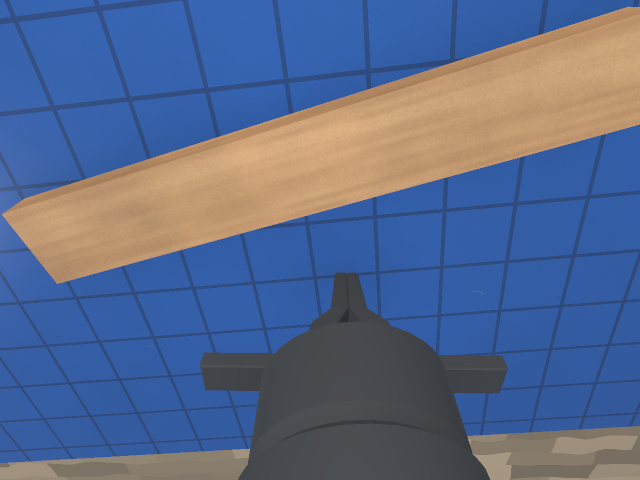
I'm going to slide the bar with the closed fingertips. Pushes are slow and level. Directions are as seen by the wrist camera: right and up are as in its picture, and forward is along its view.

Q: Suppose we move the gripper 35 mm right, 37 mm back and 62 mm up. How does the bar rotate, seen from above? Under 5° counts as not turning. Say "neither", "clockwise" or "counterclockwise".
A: counterclockwise

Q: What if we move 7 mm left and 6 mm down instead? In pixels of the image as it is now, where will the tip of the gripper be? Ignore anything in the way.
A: (329, 301)

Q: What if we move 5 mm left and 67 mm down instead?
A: (332, 447)
